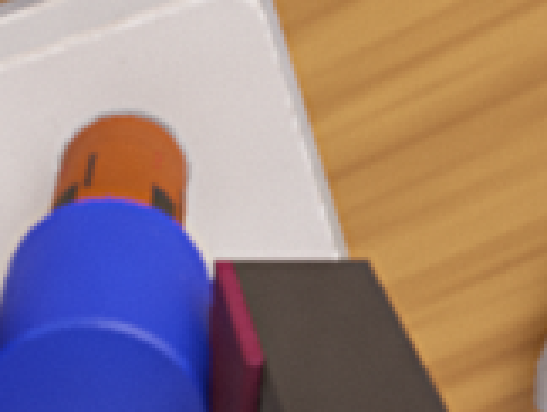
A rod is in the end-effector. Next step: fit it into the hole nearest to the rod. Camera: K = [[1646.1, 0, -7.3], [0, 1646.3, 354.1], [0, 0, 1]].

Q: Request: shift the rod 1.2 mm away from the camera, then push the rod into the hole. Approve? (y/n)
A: No. Swing the rod's tail end 4.1 deg right, pivoting on its leading end. Then make that move, and slide it straight in.
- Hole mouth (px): [122, 173]
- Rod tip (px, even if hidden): [123, 169]
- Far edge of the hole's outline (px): [126, 235]
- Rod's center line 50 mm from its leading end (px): [98, 365]
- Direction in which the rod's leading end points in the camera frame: [0.12, -0.49, 0.87]
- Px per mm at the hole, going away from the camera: 7.4
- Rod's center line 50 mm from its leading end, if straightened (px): [133, 351]
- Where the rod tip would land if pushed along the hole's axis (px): [123, 164]
